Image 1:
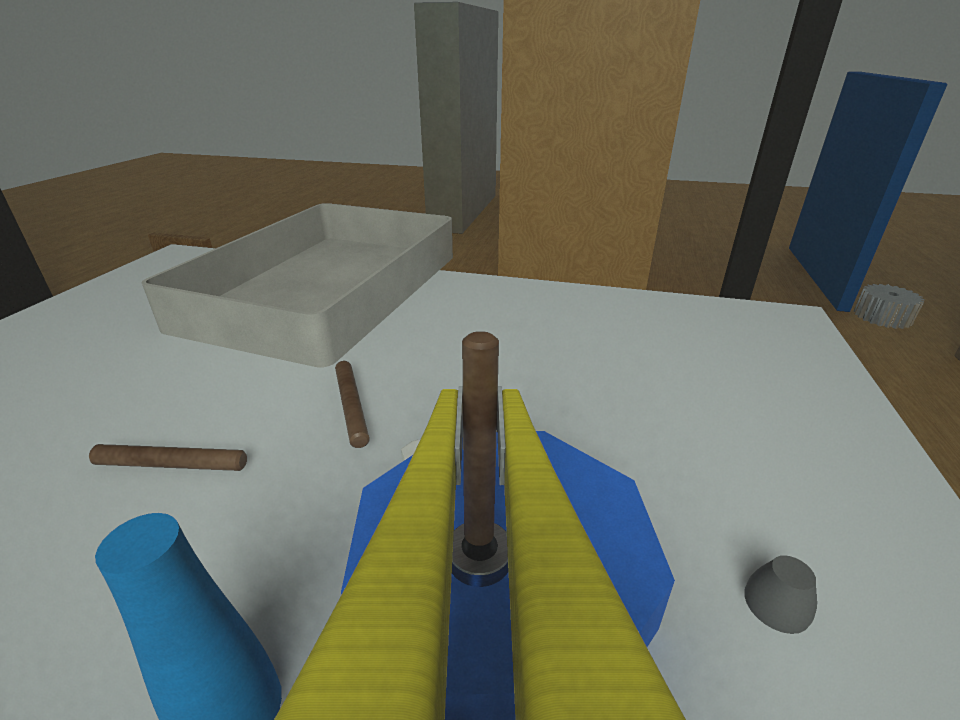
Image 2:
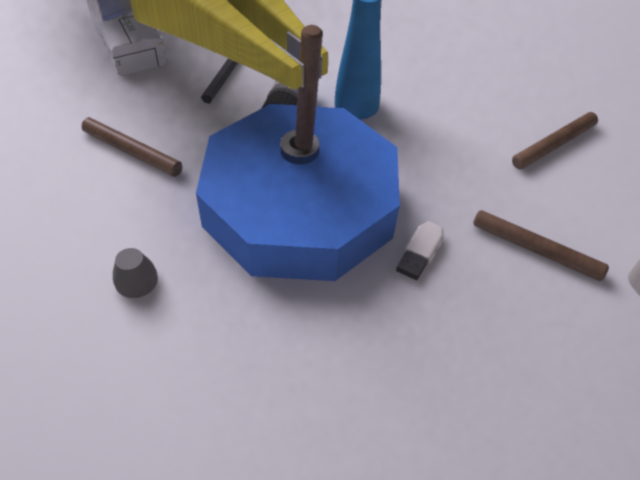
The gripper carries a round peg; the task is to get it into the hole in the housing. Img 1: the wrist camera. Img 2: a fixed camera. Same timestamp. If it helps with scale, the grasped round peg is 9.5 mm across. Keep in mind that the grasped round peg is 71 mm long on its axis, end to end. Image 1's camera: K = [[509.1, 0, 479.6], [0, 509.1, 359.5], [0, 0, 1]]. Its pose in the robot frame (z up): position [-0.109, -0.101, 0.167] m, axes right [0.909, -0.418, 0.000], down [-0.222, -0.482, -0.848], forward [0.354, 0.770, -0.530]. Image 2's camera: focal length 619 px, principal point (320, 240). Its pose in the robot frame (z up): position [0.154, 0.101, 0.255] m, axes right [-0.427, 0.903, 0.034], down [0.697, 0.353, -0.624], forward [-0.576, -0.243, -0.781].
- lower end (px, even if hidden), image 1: (479, 536)
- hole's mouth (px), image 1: (479, 545)
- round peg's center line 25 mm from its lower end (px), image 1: (479, 476)
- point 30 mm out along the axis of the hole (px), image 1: (479, 476)
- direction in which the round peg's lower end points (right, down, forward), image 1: [-0.01, 0.88, 0.47]
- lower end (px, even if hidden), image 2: (303, 144)
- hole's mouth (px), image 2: (299, 142)
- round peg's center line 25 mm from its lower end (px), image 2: (306, 108)
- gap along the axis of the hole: 0.4 mm
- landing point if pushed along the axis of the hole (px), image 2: (303, 145)
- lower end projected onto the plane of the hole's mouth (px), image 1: (479, 537)
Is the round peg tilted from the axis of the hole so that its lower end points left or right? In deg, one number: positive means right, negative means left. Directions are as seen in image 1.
0
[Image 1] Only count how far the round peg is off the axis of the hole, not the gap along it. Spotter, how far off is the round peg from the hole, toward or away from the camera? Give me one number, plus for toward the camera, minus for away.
-3.0 mm
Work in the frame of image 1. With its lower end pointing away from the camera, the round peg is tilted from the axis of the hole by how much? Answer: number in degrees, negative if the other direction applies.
-4
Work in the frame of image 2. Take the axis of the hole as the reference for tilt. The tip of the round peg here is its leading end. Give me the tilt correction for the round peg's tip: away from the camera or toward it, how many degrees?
Toward the camera, 3°
